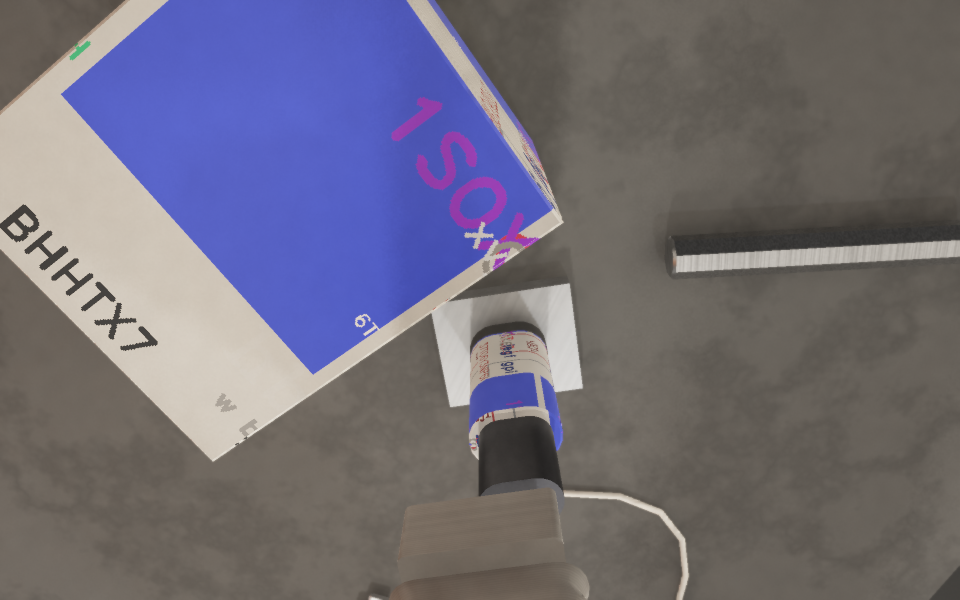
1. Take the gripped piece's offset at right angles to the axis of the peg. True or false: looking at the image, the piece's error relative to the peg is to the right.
False
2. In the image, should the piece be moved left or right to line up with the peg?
Right
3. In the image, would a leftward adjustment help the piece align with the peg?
No
